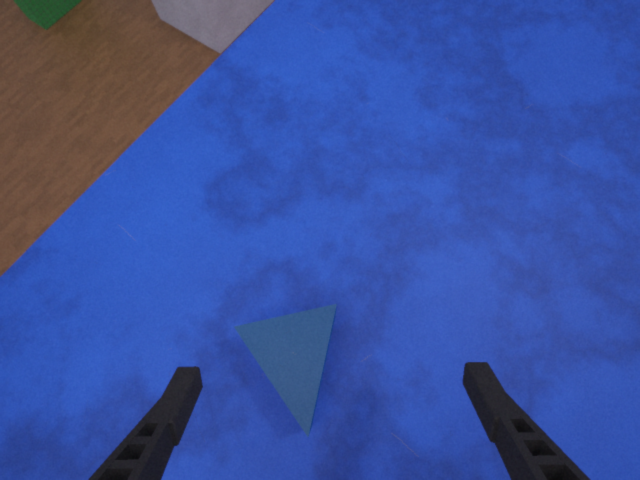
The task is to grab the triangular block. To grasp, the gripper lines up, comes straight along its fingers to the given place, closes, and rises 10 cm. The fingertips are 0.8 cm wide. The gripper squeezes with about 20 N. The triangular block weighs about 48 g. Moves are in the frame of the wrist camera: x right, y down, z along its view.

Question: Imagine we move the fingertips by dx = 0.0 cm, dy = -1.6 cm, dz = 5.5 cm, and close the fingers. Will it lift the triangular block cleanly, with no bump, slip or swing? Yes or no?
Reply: Yes

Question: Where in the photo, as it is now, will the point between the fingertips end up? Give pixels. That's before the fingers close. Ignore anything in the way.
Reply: [328, 309]

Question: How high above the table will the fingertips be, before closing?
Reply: 2.4 cm

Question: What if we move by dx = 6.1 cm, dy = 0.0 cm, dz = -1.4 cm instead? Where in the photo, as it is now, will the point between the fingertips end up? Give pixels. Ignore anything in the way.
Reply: [500, 388]

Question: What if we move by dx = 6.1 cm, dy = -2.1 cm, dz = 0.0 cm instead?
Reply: [485, 321]

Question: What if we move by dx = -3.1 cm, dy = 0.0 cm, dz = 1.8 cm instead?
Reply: [260, 360]
